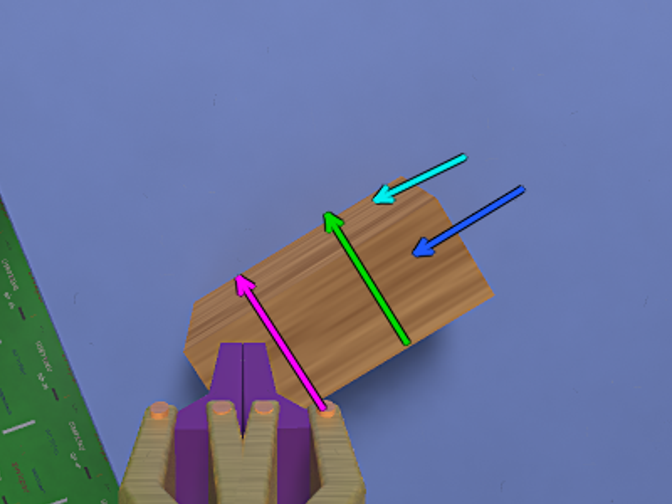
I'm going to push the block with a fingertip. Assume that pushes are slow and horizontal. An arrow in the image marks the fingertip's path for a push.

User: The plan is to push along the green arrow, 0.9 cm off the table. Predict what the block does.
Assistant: It slides, and turns counterclockwise by about 55° (seen from above).
